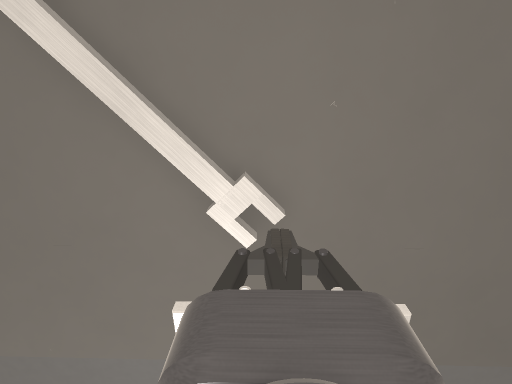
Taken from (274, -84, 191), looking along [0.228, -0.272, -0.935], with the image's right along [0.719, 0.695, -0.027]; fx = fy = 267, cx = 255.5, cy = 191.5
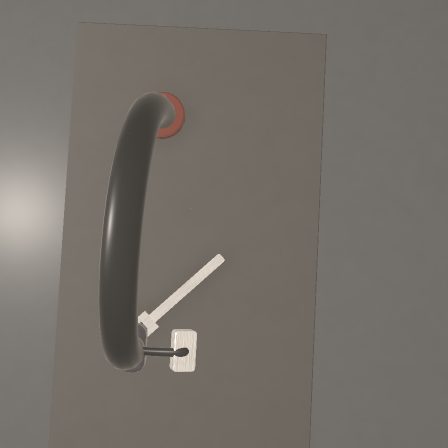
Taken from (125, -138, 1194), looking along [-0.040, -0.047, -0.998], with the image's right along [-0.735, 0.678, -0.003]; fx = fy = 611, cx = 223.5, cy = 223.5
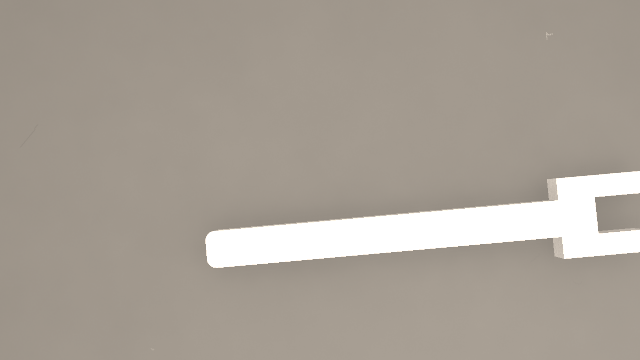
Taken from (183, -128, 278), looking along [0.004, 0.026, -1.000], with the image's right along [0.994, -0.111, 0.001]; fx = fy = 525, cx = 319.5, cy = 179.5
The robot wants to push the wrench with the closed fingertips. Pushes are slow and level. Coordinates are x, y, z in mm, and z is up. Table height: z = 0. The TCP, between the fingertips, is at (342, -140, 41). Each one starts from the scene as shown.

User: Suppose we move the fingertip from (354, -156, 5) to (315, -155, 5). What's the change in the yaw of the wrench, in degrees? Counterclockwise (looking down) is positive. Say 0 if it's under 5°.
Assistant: 0

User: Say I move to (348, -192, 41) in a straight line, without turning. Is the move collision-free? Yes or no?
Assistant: Yes

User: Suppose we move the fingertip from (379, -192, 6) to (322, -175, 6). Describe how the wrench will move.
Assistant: It slides along with almost no turn.
